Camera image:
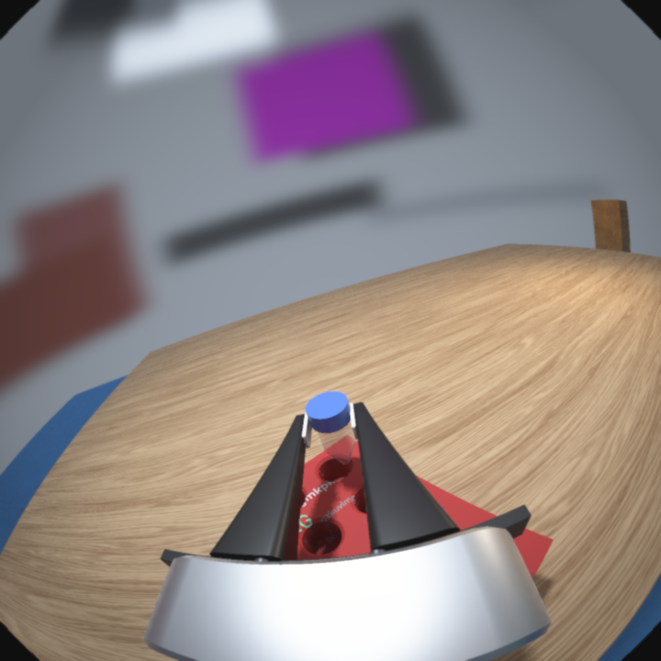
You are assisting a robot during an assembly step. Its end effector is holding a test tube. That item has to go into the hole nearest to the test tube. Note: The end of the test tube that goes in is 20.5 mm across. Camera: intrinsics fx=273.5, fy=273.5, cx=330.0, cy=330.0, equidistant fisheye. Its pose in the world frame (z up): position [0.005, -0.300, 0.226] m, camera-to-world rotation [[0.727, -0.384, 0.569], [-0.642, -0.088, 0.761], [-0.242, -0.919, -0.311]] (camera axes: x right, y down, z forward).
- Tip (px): (345, 461)
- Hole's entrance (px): (333, 467)
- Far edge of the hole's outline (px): (330, 457)
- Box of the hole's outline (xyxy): [317, 455, 350, 480]
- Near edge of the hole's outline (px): (337, 479)
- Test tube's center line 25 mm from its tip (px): (337, 436)
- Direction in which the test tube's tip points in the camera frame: [0.25, 0.90, 0.36]
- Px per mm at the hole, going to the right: 1.5
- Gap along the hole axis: 3.0 mm
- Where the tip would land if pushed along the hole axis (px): (346, 464)
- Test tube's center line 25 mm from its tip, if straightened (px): (337, 435)
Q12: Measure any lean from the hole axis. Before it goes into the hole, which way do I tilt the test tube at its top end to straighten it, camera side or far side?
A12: Far side
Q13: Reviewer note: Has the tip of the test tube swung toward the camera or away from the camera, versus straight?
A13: The tip has swung 3° away from the camera.
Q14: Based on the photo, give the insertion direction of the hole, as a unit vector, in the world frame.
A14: [0.00, 0.00, -1.00]
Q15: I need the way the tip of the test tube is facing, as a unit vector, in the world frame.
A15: [0.04, 0.04, -1.00]
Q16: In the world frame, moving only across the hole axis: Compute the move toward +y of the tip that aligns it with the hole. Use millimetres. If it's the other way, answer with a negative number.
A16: 5.3
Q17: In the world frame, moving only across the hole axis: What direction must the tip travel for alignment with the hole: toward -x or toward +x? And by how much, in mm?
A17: 7.4 mm -x
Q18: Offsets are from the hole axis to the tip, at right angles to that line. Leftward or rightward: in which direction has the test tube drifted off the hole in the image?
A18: Rightward
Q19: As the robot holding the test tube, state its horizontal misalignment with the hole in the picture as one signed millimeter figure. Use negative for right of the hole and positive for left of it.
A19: -9.1 mm
